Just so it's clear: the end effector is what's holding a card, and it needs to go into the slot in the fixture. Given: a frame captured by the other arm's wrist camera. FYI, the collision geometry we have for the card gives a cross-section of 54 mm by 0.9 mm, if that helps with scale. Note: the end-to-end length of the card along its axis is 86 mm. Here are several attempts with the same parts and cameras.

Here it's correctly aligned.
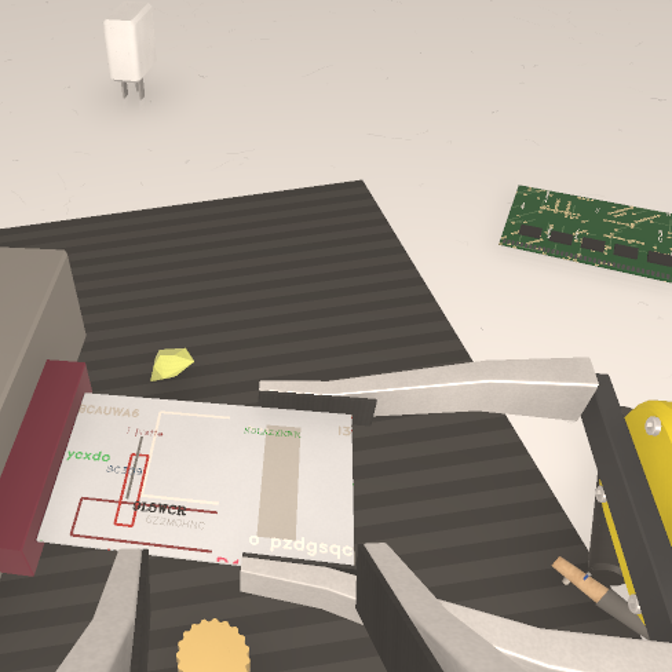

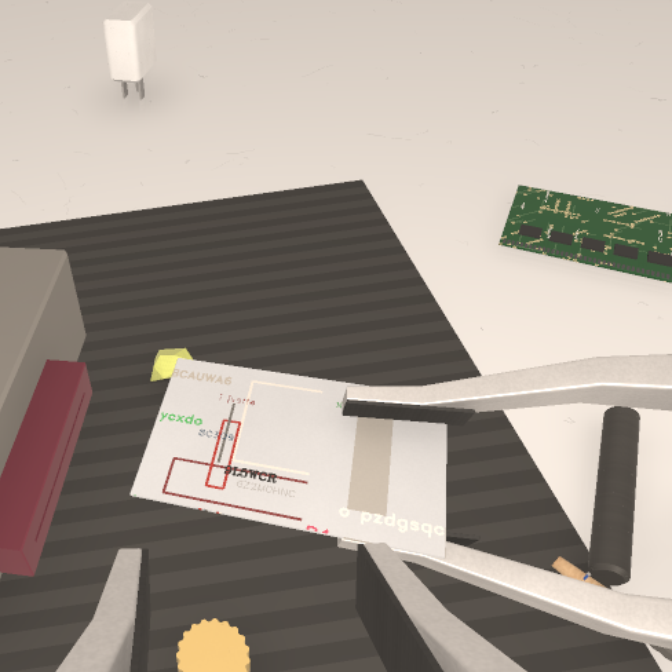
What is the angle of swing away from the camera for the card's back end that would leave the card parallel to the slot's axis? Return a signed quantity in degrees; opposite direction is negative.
4
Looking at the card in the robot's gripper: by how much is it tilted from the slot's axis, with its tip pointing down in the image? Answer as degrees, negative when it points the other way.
-5
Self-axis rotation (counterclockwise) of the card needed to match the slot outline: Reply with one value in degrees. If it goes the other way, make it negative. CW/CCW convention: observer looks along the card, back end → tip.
-1
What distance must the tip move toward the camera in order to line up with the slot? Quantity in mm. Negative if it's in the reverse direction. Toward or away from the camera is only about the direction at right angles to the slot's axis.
9

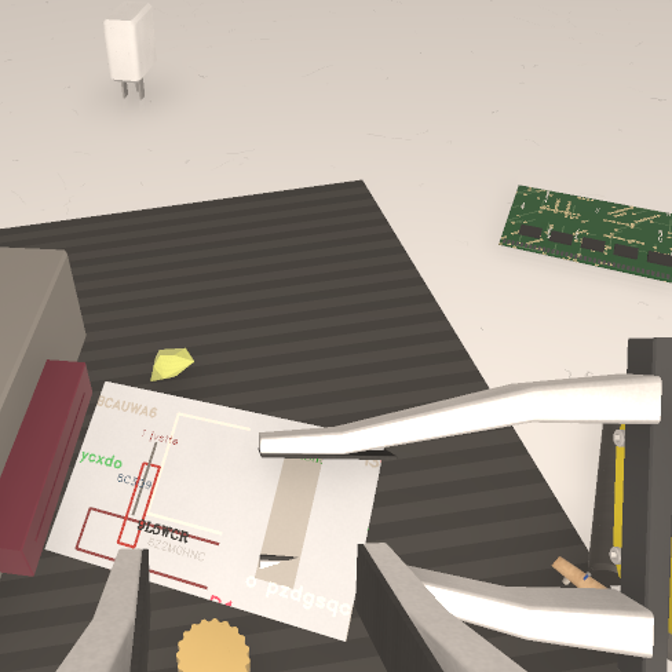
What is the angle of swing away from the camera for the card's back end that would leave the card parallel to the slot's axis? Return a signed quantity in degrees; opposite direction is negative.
8
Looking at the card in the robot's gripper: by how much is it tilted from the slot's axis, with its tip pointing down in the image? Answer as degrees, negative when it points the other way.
-8
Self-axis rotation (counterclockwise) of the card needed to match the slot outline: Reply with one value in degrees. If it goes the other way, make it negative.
-19
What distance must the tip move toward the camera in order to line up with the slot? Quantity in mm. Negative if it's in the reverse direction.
0

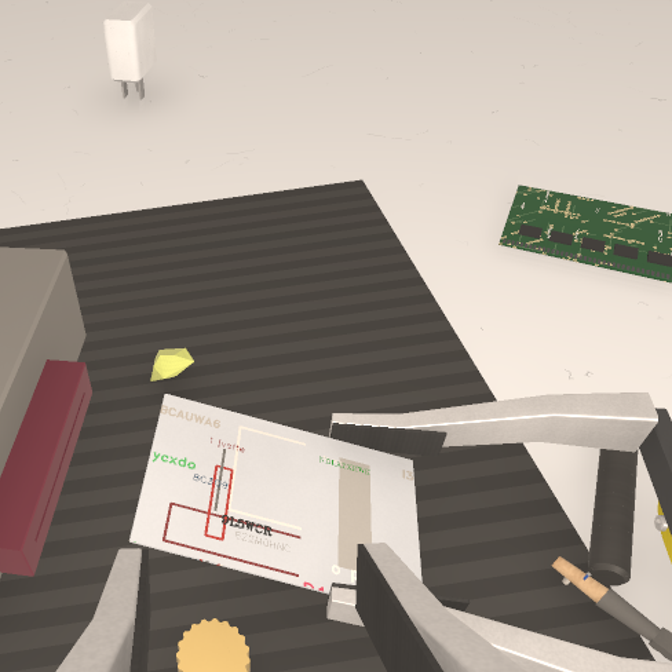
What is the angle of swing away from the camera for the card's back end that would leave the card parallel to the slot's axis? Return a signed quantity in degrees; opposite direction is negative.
-13
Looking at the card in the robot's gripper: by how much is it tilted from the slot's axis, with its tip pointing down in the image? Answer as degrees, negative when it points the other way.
-9
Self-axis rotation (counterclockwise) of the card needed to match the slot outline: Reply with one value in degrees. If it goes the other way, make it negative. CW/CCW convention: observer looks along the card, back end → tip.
0
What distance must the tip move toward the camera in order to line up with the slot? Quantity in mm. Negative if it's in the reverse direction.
3

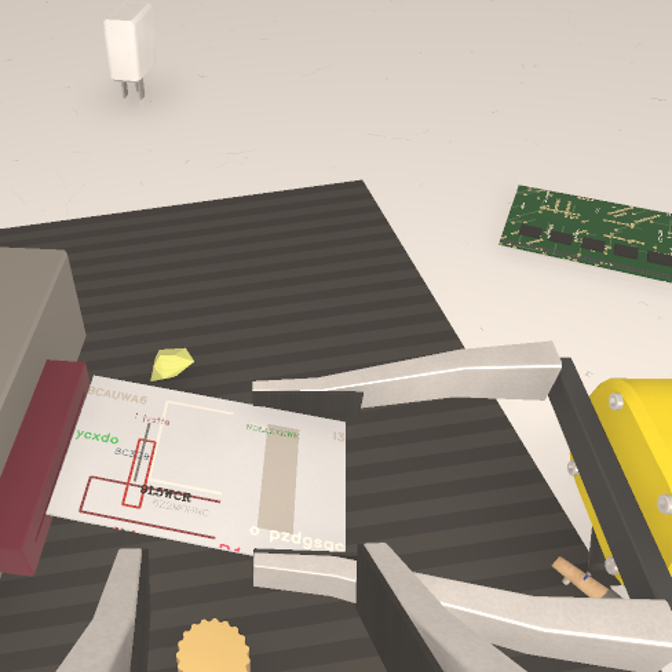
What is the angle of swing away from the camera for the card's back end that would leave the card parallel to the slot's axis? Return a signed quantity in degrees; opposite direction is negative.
-7
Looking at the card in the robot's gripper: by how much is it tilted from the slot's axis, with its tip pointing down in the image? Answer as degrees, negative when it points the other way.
-5
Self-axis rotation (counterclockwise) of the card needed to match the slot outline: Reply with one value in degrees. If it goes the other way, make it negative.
1
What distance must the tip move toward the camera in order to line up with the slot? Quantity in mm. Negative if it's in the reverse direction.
5

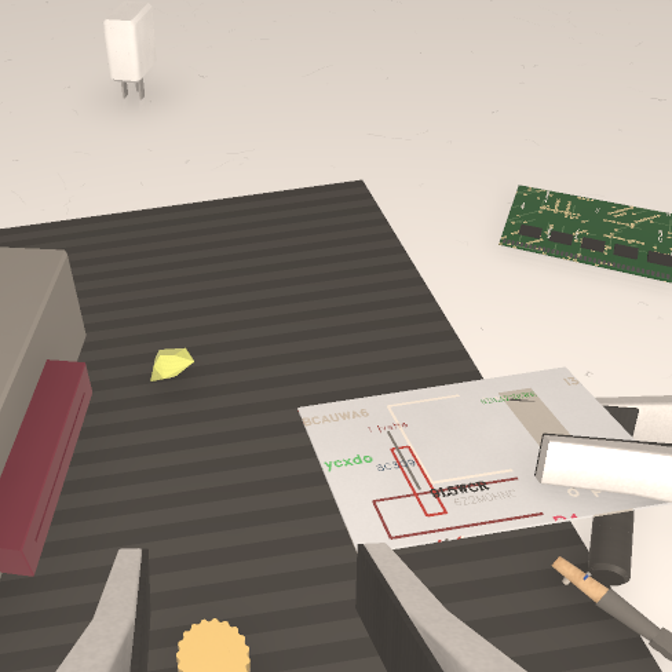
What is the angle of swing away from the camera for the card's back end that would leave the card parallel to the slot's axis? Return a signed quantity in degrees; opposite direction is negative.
-10
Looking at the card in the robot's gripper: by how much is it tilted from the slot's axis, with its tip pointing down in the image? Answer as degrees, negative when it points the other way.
14
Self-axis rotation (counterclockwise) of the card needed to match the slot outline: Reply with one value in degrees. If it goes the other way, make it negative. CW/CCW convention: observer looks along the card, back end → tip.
8
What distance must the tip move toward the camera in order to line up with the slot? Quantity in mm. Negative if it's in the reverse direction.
-6

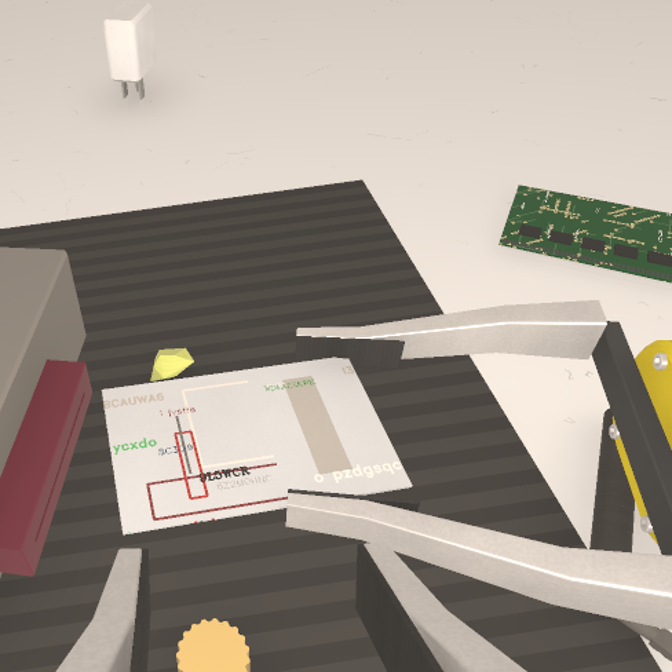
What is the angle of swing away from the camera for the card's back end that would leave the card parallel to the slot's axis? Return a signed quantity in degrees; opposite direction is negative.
-14
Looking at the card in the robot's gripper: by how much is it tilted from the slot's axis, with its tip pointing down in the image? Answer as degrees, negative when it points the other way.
14
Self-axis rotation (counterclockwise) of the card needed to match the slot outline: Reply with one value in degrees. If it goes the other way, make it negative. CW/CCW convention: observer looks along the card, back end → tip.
0
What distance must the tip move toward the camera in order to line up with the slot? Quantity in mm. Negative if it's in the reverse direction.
3

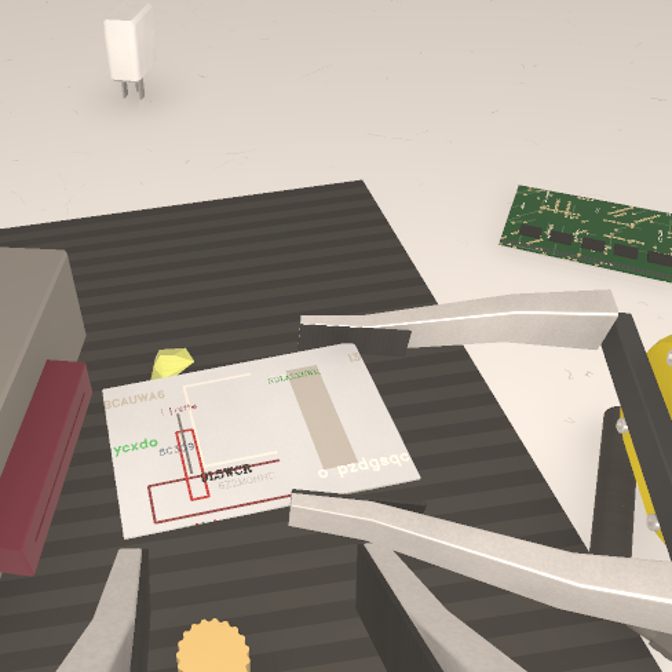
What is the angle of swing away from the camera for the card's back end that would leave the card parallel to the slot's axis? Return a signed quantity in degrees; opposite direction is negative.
-10
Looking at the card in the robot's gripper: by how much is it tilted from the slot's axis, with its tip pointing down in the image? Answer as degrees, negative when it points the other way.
17
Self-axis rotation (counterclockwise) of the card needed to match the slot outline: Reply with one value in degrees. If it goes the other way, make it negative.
-3
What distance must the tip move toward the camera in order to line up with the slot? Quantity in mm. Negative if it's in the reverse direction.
2
